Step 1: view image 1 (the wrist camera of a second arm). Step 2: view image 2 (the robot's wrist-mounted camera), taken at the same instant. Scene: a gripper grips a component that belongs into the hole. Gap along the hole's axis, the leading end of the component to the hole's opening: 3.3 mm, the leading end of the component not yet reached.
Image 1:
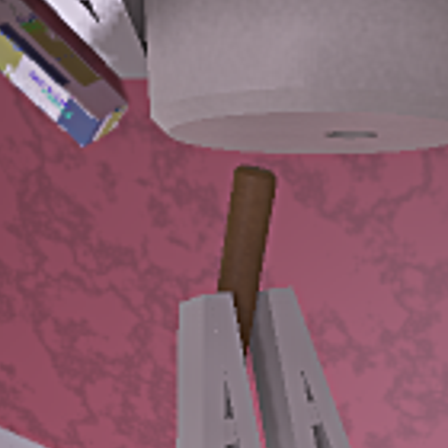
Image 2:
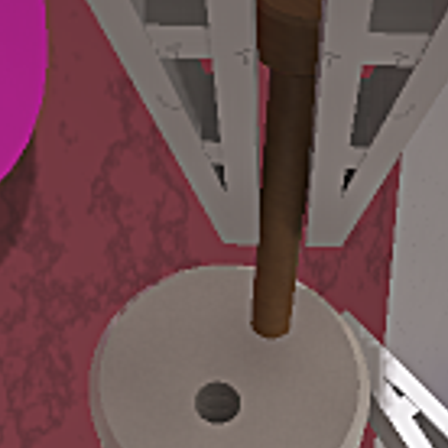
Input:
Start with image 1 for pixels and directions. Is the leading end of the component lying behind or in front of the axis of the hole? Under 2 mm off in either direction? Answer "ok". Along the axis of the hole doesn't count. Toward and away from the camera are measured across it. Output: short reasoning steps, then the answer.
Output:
Image 1: tip at x=256, y=168, hole at x=350, y=134
Image 2: tip at x=270, y=328, hole at x=217, y=402
Let g be the gap along the axis, d the offset away from image 1's camera, and s the offset to the right in image 1
s ≈ -10.9 mm
In image 1 it looks 3.6 mm out along the axis: 0.99 g + 0.13 d + 0.01 s = 3.6
In image 2 it looks 9.2 mm out along the axis: 0.5 g + 0.72 d - 0.48 s = 9.2
Solving: g = 3.3 mm, d = 3.2 mm
So: Behind
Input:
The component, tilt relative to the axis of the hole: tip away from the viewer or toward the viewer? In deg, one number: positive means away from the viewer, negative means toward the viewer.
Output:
-11
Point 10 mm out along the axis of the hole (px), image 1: x=349, y=227
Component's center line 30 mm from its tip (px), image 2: x=295, y=75
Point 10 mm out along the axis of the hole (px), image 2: x=215, y=359
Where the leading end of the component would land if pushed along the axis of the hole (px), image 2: x=268, y=343
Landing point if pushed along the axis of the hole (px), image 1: x=256, y=138
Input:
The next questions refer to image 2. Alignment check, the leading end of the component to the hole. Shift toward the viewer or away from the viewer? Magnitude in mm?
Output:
Toward, 9.1 mm
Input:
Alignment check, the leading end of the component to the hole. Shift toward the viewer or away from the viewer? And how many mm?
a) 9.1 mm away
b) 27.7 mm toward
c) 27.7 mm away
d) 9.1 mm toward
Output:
d
